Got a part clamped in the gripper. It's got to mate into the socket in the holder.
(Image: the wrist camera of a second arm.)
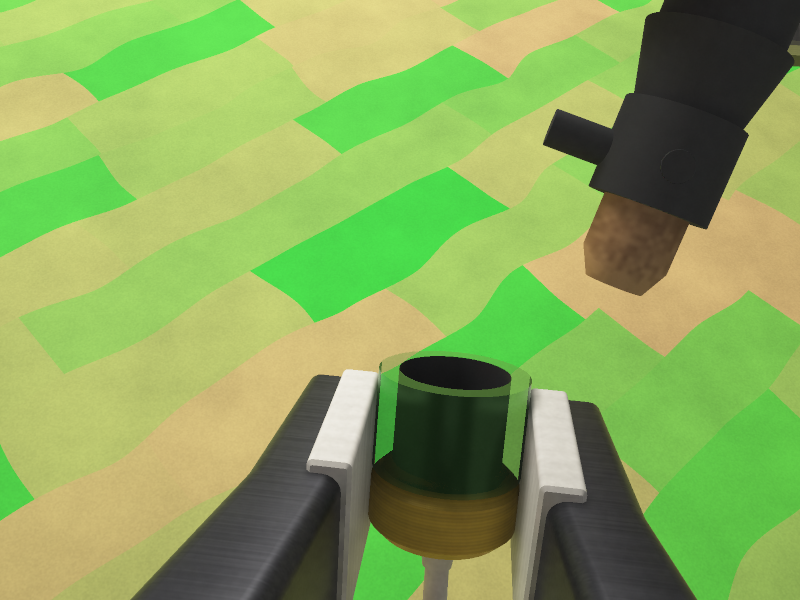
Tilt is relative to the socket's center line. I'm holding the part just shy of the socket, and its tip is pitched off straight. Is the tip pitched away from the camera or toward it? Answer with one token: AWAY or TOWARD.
TOWARD
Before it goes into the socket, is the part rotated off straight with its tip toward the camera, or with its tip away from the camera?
It's rotated with its tip toward the camera.
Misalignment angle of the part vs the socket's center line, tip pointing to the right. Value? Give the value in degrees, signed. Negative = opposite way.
-15
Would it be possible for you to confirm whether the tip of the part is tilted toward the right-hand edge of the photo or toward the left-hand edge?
It is tilted toward the left-hand edge.
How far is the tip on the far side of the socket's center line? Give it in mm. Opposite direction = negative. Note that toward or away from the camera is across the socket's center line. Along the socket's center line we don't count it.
23
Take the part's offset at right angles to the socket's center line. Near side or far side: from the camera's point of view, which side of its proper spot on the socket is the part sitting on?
Far side
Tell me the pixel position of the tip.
[613, 284]
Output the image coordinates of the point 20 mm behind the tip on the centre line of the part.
[663, 167]
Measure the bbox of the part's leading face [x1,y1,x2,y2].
[585, 273, 641, 296]
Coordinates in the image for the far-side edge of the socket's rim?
[461, 357]
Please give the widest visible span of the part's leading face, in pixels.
60
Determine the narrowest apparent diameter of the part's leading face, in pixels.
4
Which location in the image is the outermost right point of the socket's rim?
[511, 379]
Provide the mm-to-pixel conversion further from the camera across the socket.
2.1
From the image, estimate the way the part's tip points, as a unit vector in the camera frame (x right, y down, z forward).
[-0.35, 0.92, 0.18]
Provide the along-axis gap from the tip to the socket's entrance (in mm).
11
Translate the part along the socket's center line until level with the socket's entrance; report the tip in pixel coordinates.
[604, 350]
